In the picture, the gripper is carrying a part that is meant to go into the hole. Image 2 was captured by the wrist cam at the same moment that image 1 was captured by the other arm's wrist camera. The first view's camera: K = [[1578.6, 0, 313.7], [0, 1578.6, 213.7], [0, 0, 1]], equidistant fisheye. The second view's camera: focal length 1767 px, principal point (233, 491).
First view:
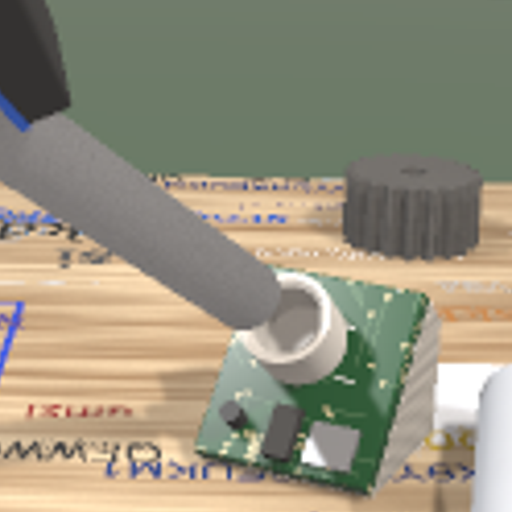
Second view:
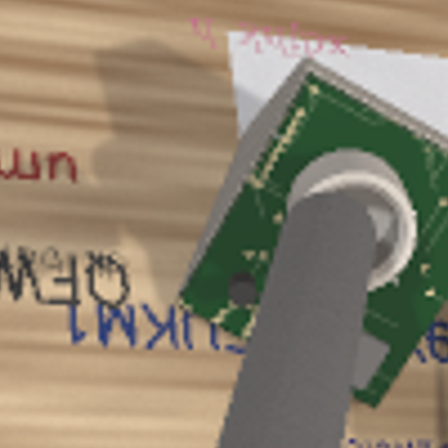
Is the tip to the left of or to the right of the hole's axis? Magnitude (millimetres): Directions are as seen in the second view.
3.5 mm left
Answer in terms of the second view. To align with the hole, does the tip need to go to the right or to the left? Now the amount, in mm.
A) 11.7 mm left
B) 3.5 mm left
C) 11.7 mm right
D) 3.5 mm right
D
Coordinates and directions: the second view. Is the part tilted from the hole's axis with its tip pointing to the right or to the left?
Right
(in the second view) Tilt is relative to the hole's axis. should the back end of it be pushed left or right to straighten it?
right
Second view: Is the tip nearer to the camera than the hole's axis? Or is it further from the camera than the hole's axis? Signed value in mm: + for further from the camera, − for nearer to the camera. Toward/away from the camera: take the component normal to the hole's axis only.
-3.2
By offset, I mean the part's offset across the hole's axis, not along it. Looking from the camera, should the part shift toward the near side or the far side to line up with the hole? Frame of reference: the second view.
Far side
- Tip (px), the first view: (247, 296)
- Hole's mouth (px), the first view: (284, 317)
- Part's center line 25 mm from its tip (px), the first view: (184, 253)
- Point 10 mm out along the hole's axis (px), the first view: (268, 297)
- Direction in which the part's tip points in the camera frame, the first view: [0.40, 0.34, 0.85]
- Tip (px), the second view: (329, 236)
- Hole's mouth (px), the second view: (353, 233)
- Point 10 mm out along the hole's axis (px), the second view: (358, 255)
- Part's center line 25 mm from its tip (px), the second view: (313, 304)
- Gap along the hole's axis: 8.5 mm
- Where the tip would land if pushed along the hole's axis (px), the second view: (325, 218)
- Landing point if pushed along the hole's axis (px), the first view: (261, 313)
